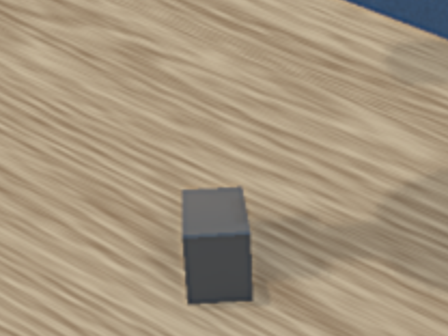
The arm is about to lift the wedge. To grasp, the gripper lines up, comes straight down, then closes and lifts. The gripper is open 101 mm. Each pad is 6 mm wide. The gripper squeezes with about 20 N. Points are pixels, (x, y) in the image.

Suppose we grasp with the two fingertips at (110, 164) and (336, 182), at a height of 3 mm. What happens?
The fingers miss it, and close on air.
